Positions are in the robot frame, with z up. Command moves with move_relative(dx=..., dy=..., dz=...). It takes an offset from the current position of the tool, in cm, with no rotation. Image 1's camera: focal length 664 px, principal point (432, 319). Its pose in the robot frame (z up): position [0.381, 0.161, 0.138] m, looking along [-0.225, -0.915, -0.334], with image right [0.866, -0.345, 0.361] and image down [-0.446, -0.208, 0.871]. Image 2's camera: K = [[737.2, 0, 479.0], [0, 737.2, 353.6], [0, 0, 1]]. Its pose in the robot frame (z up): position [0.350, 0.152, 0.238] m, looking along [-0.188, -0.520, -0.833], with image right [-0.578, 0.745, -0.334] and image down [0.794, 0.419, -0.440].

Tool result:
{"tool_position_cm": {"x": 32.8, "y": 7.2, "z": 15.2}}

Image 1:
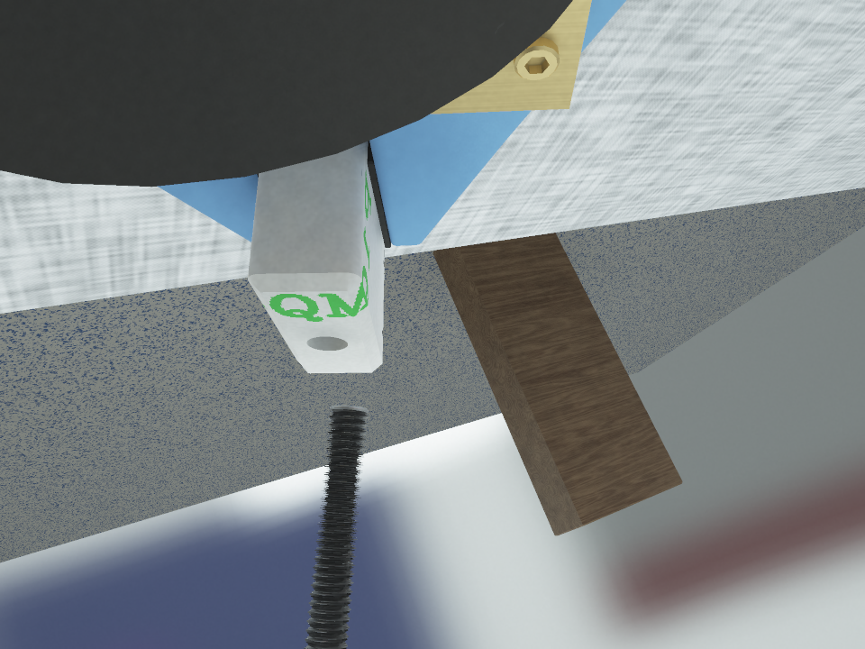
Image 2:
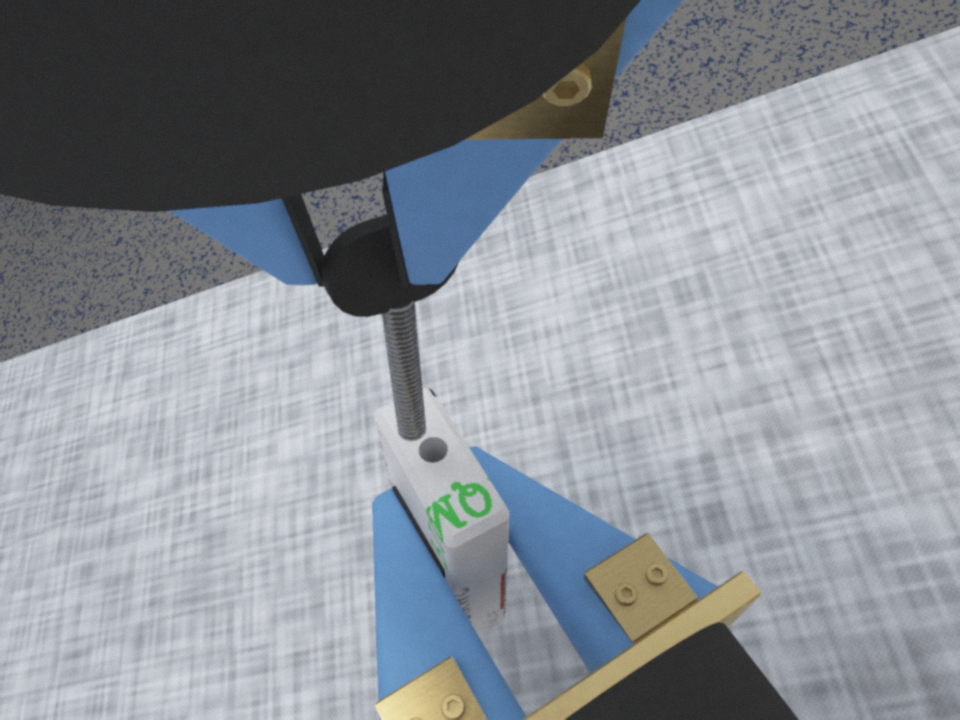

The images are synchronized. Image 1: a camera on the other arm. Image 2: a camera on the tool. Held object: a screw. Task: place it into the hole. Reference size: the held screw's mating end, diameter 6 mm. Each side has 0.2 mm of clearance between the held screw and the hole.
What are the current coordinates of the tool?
{"x": 32.8, "y": 7.2, "z": 15.2}
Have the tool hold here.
move_relative(dx=0.0, dy=0.0, dz=0.0)
